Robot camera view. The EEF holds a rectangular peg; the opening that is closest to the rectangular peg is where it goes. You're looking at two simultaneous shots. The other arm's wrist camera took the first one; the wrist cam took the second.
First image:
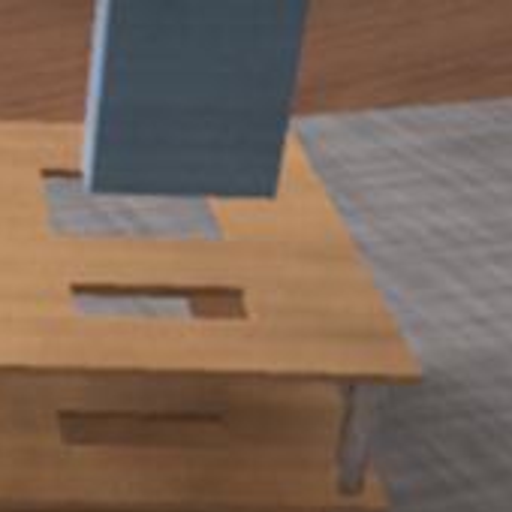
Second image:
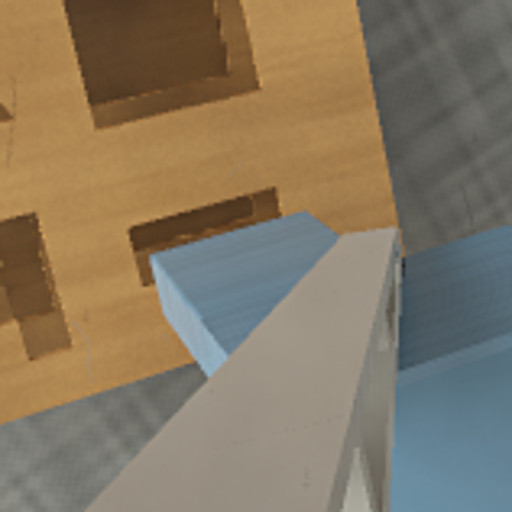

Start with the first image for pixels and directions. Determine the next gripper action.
It's lined up and straight, so slide it straight in.
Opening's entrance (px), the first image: (161, 300)
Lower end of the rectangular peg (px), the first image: (177, 182)
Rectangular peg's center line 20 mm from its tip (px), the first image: (197, 32)
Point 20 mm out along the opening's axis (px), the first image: (179, 165)
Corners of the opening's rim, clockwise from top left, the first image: (68, 282), (243, 287), (256, 319), (75, 315)
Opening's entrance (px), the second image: (210, 236)
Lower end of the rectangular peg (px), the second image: (237, 263)
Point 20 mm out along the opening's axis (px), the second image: (241, 266)
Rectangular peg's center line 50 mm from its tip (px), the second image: (339, 365)
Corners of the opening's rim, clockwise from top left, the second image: (127, 227), (277, 186), (289, 244), (142, 287)
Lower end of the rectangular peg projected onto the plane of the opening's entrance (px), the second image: (211, 236)
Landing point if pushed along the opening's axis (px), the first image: (161, 301)
